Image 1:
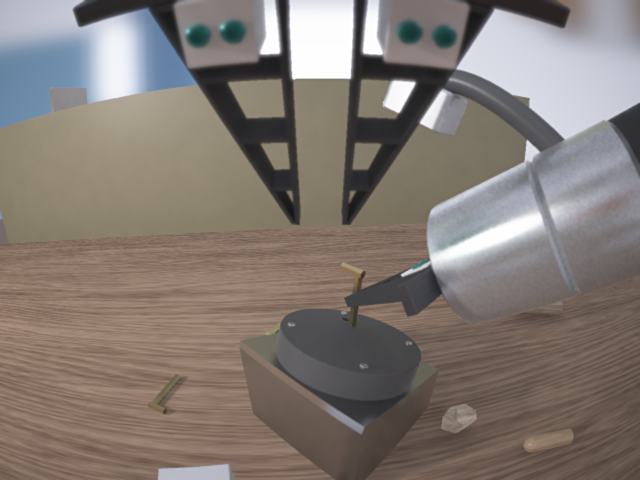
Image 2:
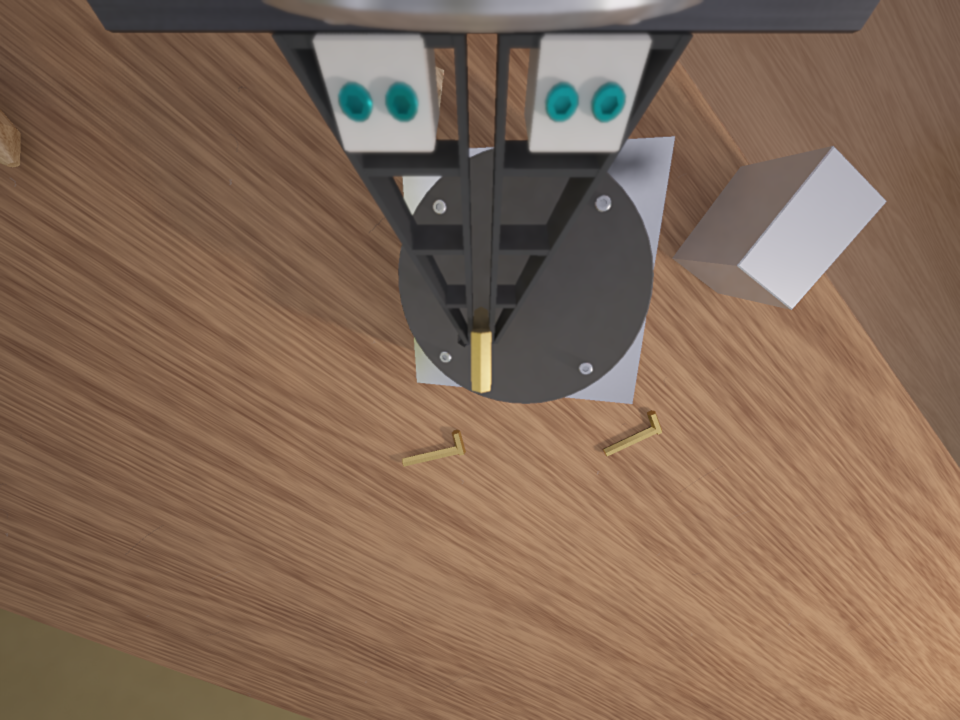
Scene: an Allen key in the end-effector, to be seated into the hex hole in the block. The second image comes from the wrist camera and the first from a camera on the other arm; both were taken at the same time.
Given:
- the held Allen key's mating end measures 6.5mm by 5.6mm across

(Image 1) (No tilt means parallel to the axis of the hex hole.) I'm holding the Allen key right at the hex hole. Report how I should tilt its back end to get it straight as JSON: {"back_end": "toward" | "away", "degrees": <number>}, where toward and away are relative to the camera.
{"back_end": "away", "degrees": 13}
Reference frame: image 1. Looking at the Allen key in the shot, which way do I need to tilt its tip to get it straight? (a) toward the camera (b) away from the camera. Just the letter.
a
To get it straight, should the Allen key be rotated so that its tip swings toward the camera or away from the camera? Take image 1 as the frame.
Toward the camera
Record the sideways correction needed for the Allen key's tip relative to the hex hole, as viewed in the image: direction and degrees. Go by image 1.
Left, 6°
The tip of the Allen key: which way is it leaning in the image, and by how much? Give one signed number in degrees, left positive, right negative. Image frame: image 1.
-6°
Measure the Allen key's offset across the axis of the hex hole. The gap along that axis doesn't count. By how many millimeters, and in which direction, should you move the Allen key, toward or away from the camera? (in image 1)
13.3 mm away from the camera
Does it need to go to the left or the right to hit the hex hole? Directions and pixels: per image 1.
left
